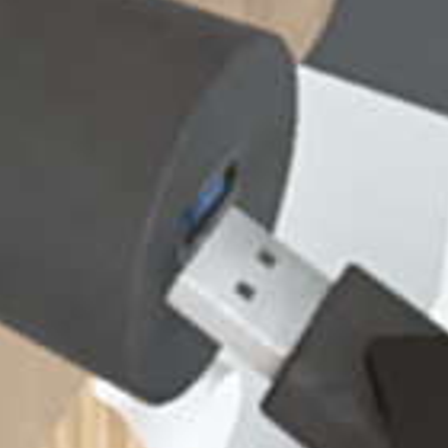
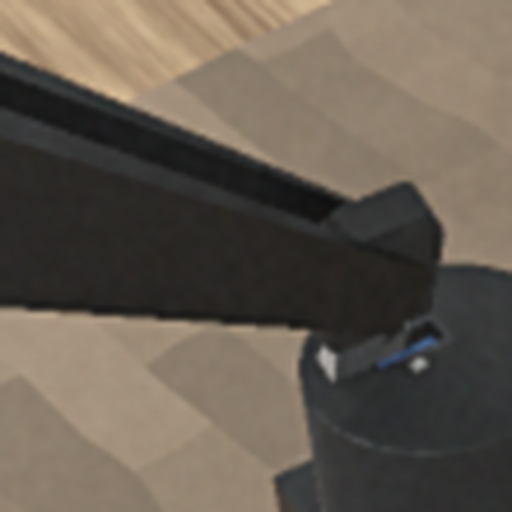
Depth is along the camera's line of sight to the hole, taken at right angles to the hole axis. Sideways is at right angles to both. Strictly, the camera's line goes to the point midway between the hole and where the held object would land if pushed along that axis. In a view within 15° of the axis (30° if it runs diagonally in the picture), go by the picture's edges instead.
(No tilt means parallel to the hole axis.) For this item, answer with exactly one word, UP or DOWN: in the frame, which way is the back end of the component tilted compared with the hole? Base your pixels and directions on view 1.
DOWN
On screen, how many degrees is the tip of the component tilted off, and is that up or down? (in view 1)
14°, up
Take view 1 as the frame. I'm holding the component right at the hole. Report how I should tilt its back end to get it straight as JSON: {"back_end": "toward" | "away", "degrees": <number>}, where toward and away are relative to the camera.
{"back_end": "toward", "degrees": 14}
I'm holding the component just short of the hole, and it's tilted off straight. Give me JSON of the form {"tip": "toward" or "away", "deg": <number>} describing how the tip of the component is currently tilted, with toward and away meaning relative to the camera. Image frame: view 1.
{"tip": "toward", "deg": 14}
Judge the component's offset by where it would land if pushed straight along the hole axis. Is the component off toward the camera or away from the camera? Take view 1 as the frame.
toward the camera
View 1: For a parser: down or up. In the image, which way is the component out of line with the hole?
down
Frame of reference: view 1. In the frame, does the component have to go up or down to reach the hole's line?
It has to go up in the frame.
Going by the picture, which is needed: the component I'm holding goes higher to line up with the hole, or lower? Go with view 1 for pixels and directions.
higher
